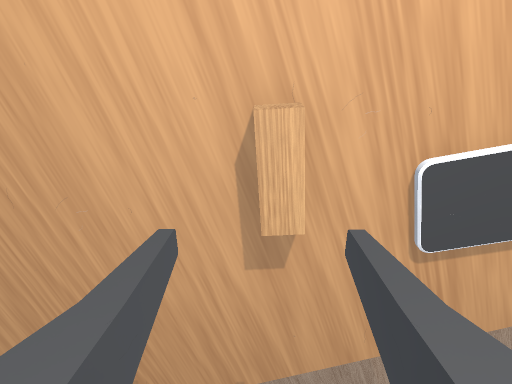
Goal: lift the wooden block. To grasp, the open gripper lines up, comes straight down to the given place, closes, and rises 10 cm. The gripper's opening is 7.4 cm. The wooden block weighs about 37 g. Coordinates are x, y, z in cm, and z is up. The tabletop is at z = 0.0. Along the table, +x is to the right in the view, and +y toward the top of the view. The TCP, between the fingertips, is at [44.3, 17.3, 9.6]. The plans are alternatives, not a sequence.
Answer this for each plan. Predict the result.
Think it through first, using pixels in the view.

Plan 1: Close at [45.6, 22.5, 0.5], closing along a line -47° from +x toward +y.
Open fingertips: [241, 50] and [318, 137]
Their height above the table: 0.5 cm
Way in: clear.
The fingers overlap it by 1.8 cm from their tips.
They only catch its edge, so the first finger pushes it aside.
Answer: A finger catches its edge, and pushes it aside.

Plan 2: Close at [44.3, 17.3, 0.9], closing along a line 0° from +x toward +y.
Open fingertips: [208, 173] and [314, 173]
Their height above the table: 0.9 cm
Way in: clear.
The fingers overlap it by 1.4 cm from their tips.
Width at the pads: 3.0 cm
Once gripped, the pads press on it head-on.
Weight: about 37 g
Center of mass: [280, 171], 0.3 cm horizontally from the middle of where it's gripped
The pads can hold that.
Answer: It's held firmly, and lifts cleanly.

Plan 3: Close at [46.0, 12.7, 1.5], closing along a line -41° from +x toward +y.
Open fingertips: [246, 205] and [320, 263]
Their height above the table: 1.5 cm
Way in: clear.
The fingers overlap it by 0.8 cm from their tips.
They meet a corner or a slope.
That's too steep for friction to hold.
Answer: It slips out as the fingers close.

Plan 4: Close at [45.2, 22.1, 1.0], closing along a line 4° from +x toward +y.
Open fingertips: [218, 108] and [334, 99]
Their height above the table: 1.0 cm
Way in: clear.
The fingers overlap it by 1.3 cm from their tips.
Width at the pads: 3.0 cm
Once gripped, the pads press on it head-on.
Weight: about 37 g
Center of mass: [280, 171], 4.2 cm horizontally from the middle of where it's gripped
The pads can hold that.
Answer: It's held firmly, and lifts cleanly.

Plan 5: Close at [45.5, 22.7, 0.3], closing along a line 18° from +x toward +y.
Open fingertips: [227, 111] and [338, 73]
Their height above the table: 0.3 cm
Way in: clear.
The fingers overlap it by 2.0 cm from their tips.
They meet a corner or a slope.
That's too steep for friction to hold.
Answer: It slips out as the fingers close.

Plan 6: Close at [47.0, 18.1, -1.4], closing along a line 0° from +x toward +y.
Open fingertips: [248, 153] and [347, 153]
Their height above the table: -1.4 cm
Way in: a finger hits the table at [360, 151].
Answer: A finger hits the table on the way in.
